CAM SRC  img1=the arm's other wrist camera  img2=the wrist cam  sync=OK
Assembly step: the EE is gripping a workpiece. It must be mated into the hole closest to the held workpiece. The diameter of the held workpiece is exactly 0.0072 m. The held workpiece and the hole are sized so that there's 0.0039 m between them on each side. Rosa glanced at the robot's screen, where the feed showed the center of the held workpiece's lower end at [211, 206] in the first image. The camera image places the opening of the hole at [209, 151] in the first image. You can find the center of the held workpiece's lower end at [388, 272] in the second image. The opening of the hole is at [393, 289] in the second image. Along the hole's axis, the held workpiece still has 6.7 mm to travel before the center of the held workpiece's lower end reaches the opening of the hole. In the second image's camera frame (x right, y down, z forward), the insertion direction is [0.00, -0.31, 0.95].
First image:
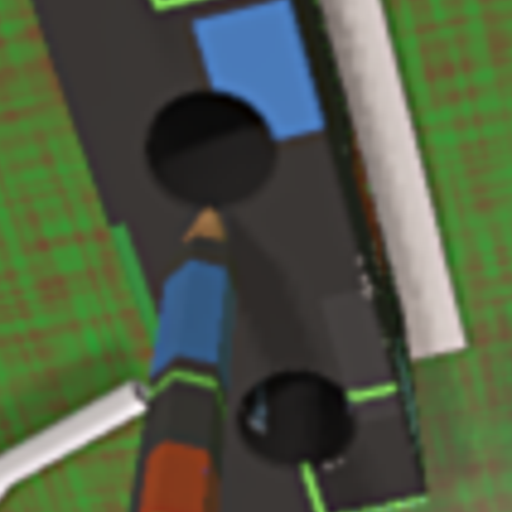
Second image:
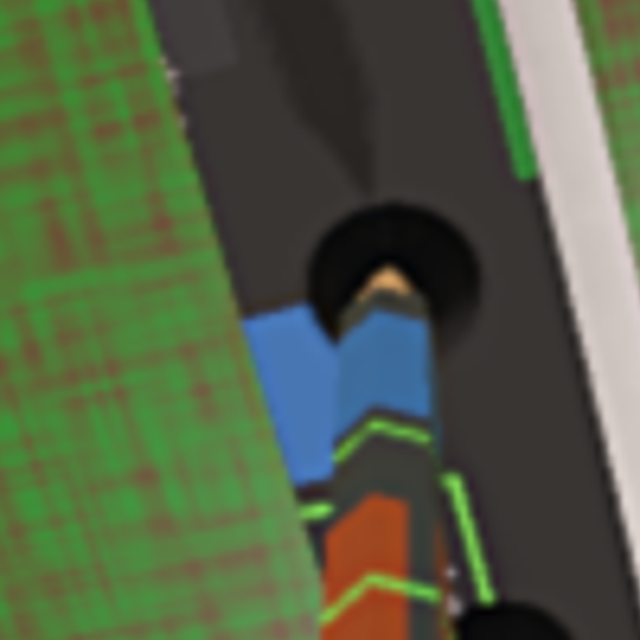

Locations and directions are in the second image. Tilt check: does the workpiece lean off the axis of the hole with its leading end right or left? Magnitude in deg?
0.0°
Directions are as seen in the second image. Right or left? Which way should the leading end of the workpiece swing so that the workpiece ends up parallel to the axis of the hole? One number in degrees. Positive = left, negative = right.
0.0
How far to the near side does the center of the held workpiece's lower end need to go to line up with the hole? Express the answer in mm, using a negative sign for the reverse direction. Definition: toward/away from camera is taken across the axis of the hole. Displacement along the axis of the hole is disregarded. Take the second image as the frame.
-4
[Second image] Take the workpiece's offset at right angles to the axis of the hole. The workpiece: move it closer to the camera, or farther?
Farther
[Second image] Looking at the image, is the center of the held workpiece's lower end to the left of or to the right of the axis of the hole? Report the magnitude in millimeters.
0 mm
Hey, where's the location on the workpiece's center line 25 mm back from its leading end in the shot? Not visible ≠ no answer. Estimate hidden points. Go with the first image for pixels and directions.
[197, 320]
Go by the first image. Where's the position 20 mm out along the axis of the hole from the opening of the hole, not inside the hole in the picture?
[198, 231]
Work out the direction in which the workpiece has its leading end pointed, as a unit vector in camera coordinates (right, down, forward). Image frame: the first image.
[0.00, -0.38, 0.93]
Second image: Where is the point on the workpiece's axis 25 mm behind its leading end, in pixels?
[388, 386]
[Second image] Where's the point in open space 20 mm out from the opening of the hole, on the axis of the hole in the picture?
[394, 375]
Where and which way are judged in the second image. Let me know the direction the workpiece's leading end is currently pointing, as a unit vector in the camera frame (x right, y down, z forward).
[0.00, -0.31, 0.95]
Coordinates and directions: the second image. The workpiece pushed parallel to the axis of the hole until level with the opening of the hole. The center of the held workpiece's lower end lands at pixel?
[388, 247]
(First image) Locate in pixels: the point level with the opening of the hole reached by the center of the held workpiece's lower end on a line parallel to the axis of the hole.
[214, 180]
